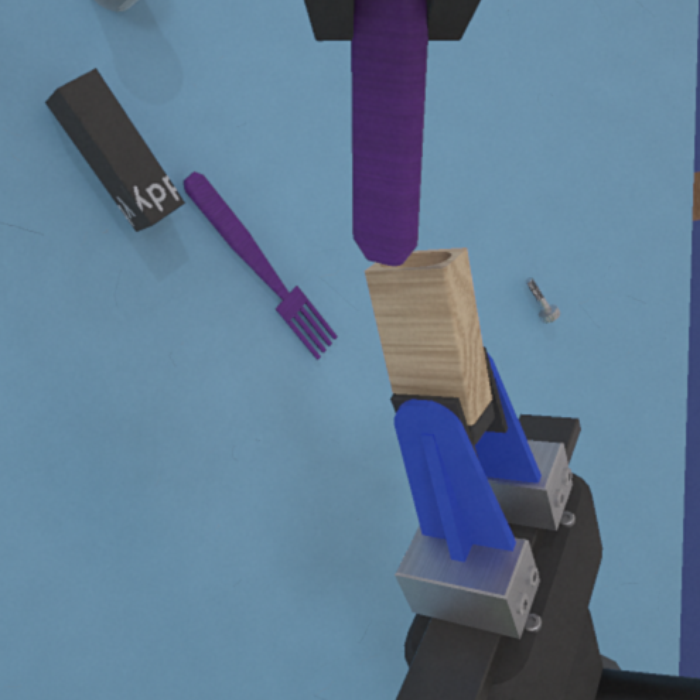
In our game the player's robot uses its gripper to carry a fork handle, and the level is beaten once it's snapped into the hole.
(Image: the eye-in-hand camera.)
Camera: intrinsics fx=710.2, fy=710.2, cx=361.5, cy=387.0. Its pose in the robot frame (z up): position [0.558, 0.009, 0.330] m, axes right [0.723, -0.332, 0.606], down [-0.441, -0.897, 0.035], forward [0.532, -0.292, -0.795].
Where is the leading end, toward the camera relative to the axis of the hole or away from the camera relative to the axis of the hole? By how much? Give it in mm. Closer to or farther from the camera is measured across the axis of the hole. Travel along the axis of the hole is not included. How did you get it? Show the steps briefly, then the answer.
Leading end at [384, 259], hole at [415, 259]
Gap along the axis ≈ 4.6 mm
Pushed straight in, it lands at [389, 282]
Its miss has a component of 16.3 px toward the camera
Scale that way ≈ 1.45 px/mm
Offset = 16.3 / 1.45 = 11.2 mm
Answer: Toward, 11.2 mm
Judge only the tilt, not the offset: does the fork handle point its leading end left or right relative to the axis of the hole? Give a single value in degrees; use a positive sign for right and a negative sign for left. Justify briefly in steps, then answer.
Leading end at [384, 259]
30 mm back along its center line: [387, 96]
If it were straight, that would be at [349, 96]
The difference has a component of 37.8 px right
At about 5.86 px/mm, that's 37.8 / 5.86 = 6.5 mm
Its back end leans asin(6.5 / 30) = 13° that way, so its leading end points left
Answer: -13
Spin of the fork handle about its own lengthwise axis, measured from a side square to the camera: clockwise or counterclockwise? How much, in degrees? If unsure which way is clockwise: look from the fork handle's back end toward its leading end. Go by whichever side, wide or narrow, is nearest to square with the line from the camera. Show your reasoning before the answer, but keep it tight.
Across its leading end, its midline runs from [366, 255] to [402, 264]
Square to the camera, that would run from [364, 259] to [404, 260]
So it's rolled about 26° clockwise
Answer: Clockwise, 26 deg
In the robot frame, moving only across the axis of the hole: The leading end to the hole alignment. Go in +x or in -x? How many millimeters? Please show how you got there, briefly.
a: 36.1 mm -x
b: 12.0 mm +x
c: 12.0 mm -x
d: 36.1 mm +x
Move right ≈ 6.0 mm, along [0.75, -0.12, 0.66]
Move away from the camera ≈ 11.2 mm, along [0.67, 0.13, -0.73]
x: 6.0 × 0.75 + 11.2 × 0.67 = 12.0 mm
Answer: b
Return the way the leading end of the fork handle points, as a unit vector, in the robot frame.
[-0.04, -0.89, -0.44]
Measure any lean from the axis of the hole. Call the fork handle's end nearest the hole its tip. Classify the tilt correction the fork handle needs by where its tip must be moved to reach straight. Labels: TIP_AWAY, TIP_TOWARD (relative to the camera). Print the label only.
TIP_TOWARD
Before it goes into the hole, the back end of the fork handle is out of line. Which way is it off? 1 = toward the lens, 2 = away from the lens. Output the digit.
1
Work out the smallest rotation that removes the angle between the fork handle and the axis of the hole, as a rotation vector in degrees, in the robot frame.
[-16, 0, 2]
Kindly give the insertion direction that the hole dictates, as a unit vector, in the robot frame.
[0.00, -0.98, -0.18]
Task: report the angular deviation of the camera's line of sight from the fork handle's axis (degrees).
64 deg
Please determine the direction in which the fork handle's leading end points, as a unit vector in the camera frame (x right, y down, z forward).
[0.00, 0.80, 0.59]
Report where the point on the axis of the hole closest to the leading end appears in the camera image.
[411, 238]
